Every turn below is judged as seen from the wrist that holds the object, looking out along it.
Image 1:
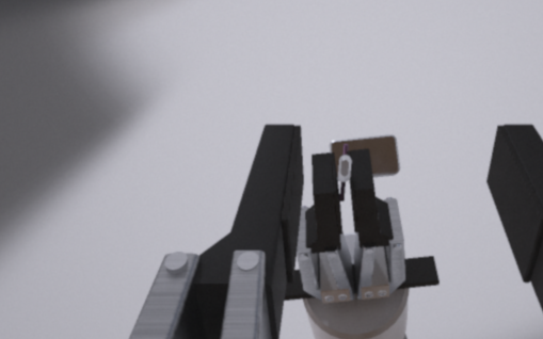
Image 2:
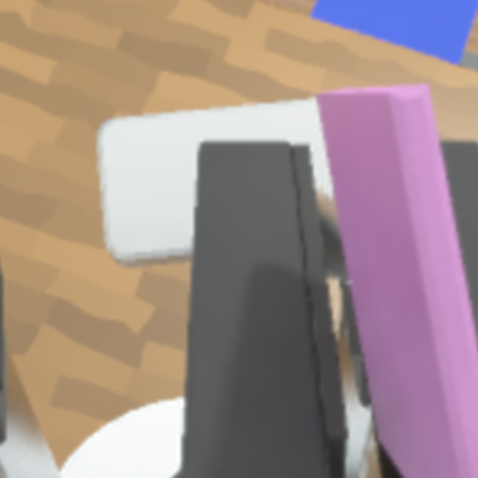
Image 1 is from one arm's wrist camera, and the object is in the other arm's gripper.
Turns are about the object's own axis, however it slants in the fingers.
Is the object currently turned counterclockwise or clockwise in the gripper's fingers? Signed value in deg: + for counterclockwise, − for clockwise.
+10
